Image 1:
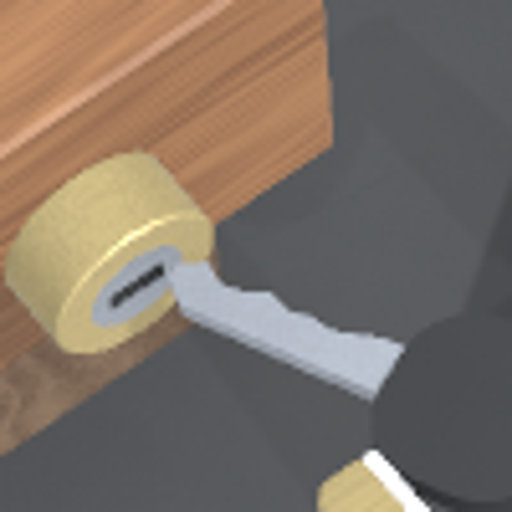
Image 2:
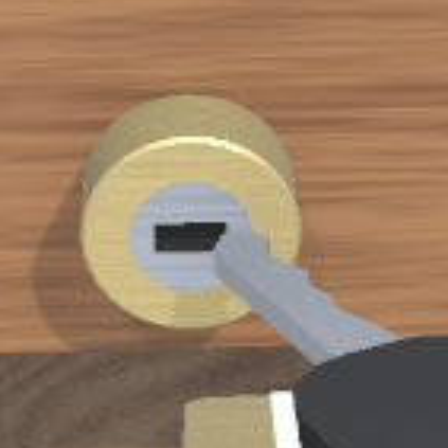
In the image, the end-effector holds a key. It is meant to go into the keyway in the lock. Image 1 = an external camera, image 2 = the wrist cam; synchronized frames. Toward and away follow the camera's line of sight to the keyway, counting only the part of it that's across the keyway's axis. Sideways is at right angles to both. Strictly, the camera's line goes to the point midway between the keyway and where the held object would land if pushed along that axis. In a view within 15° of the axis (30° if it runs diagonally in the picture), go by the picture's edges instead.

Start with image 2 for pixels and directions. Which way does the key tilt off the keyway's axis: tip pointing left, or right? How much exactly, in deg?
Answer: 23.0 deg left
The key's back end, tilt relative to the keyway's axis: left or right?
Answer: Right
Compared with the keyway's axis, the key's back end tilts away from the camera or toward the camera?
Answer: Toward
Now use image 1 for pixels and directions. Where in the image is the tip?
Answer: (173, 277)
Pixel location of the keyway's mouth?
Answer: (136, 286)
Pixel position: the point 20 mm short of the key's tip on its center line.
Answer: (325, 345)
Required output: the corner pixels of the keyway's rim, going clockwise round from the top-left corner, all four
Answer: (109, 297), (162, 261), (163, 275), (111, 311)
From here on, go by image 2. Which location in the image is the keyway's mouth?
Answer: (190, 237)
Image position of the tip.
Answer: (231, 244)
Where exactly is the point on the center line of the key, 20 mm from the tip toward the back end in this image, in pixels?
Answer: (325, 324)
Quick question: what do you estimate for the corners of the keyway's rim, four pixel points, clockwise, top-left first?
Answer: (153, 223), (227, 221), (227, 251), (154, 252)
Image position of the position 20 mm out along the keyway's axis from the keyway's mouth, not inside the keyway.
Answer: (197, 344)
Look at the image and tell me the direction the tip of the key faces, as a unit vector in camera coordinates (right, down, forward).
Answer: [-0.39, -0.34, 0.85]
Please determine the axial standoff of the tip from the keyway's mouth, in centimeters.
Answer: 0.17
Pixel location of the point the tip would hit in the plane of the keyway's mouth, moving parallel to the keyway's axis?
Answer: (230, 235)
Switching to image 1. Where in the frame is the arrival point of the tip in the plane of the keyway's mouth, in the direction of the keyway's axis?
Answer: (164, 266)
